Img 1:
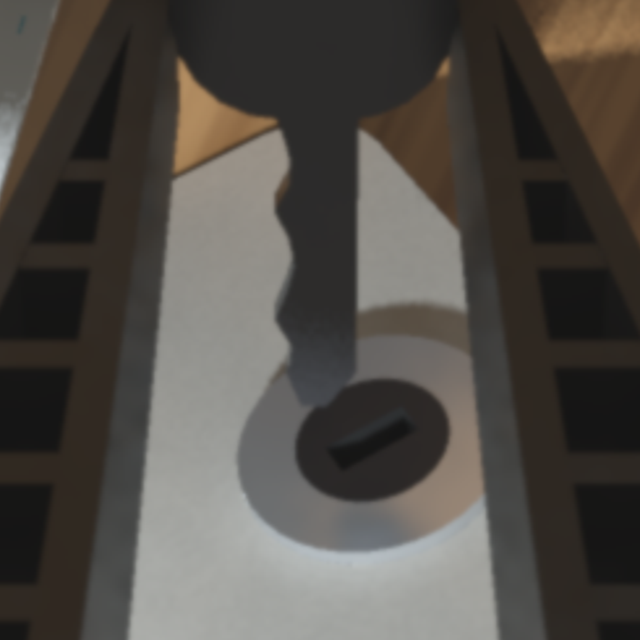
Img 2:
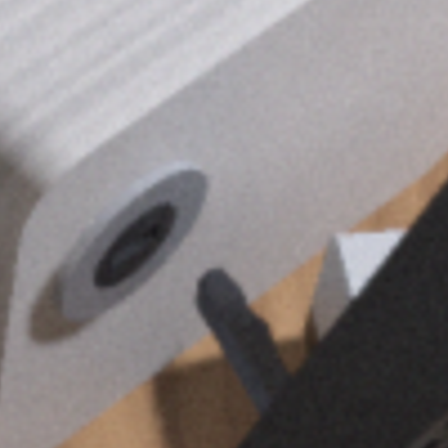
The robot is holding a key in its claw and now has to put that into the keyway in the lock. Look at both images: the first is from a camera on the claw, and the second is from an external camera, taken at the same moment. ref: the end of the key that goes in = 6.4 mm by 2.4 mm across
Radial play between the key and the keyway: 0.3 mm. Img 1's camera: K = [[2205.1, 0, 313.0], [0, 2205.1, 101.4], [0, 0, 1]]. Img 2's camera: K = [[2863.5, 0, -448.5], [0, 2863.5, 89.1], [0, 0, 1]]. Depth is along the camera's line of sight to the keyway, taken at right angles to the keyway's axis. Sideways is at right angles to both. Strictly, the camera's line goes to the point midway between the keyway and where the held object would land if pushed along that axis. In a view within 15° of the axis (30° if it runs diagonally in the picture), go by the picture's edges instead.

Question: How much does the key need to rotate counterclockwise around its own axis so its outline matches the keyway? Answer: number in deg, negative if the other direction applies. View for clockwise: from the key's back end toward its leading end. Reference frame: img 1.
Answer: +26
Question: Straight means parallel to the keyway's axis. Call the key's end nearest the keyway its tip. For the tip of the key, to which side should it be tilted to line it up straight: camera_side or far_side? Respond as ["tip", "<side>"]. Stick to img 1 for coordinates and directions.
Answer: ["tip", "far_side"]
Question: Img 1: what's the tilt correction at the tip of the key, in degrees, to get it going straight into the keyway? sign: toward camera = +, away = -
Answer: -8°
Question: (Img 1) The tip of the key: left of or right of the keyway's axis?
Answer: left
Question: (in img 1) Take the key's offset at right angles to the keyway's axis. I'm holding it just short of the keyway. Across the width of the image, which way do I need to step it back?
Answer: To the right.
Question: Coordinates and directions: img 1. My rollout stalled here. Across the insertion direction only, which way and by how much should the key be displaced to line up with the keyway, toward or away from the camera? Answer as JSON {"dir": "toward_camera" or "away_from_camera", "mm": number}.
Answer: {"dir": "away_from_camera", "mm": 1.0}
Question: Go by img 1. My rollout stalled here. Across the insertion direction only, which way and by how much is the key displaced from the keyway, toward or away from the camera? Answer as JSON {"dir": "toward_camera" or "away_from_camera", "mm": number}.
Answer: {"dir": "toward_camera", "mm": 1.0}
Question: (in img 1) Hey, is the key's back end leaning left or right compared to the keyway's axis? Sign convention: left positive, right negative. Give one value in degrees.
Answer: -14
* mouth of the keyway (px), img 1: [372, 439]
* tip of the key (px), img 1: [313, 396]
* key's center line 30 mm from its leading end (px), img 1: [313, 44]
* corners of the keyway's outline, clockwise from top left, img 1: [325, 448], [401, 406], [419, 429], [342, 472]
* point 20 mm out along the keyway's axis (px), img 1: [318, 260]
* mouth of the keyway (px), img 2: [135, 245]
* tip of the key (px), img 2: [208, 274]
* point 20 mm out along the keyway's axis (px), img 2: [269, 368]
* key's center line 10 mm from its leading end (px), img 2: [254, 350]
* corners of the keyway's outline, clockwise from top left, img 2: [113, 255], [160, 221], [156, 236], [110, 269]
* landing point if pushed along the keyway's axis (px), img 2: [158, 228]
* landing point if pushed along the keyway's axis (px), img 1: [334, 461]
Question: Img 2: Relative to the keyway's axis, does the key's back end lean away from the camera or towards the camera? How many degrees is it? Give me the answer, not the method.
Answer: towards, 4 deg
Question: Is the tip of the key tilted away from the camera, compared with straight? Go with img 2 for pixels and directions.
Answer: Yes
